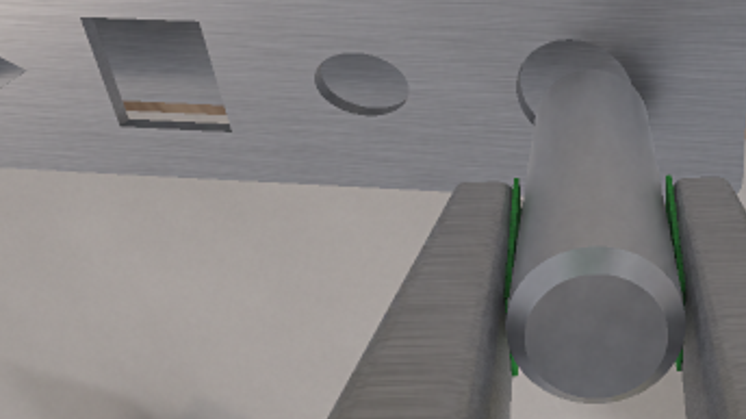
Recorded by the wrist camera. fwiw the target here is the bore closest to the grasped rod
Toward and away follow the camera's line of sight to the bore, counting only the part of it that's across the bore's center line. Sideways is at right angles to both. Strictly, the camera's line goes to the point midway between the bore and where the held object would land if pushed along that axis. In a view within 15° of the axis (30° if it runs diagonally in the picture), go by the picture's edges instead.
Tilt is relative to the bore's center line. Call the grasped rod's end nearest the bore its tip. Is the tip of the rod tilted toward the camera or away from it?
away
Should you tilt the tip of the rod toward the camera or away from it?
toward
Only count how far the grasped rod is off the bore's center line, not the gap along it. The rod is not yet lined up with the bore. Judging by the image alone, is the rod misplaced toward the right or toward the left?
Toward the right
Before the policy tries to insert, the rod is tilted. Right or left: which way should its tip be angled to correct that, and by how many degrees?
Right, 6.0 degrees
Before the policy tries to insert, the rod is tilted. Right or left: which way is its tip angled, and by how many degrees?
Left, 6.0 degrees
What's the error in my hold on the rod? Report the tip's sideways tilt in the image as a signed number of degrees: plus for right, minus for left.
-6.0°
